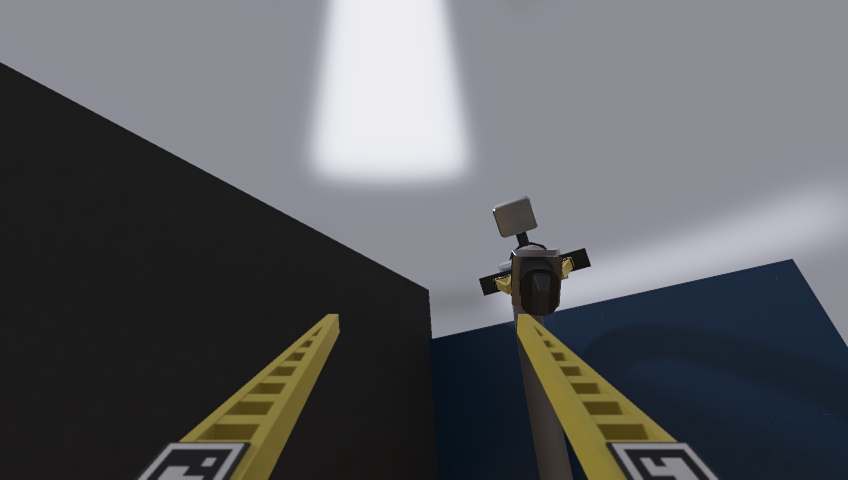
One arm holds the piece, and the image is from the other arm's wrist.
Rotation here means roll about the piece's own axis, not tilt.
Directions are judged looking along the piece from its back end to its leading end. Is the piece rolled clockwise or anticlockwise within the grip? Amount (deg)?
Anticlockwise, 19.2 deg
